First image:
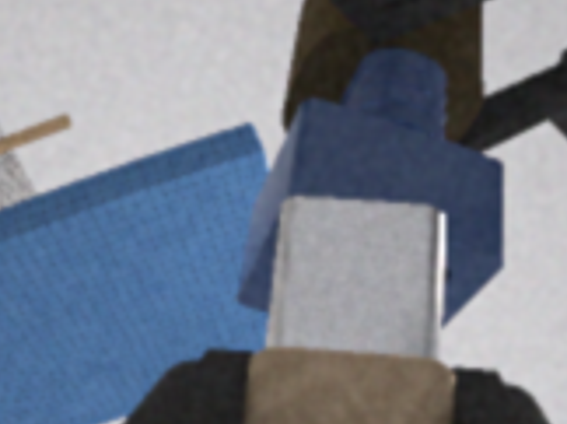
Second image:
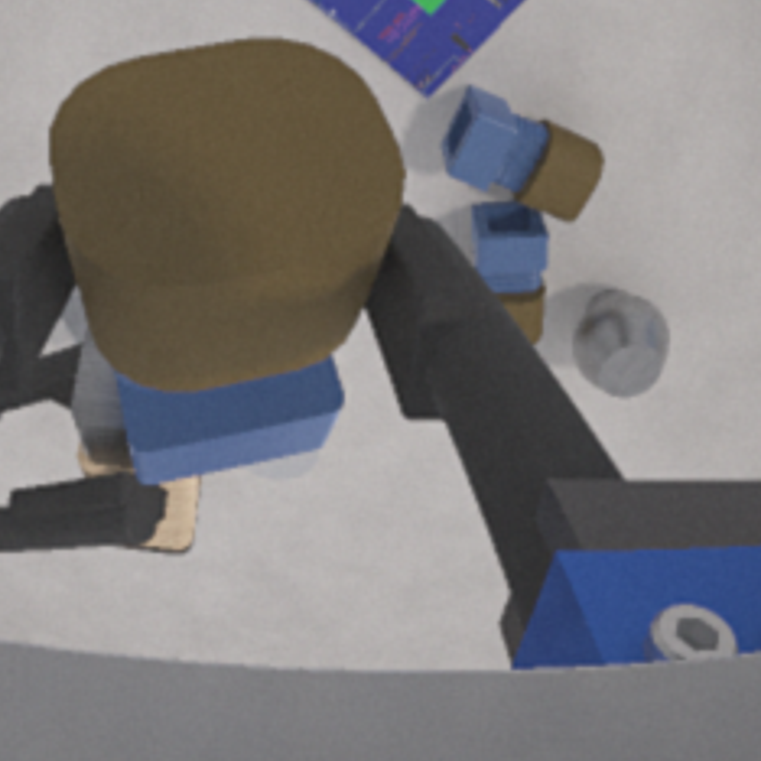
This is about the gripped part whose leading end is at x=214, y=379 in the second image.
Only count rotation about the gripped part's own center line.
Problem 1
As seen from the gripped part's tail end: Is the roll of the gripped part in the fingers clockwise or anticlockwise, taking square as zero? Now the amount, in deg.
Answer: anticlockwise, 16.4°
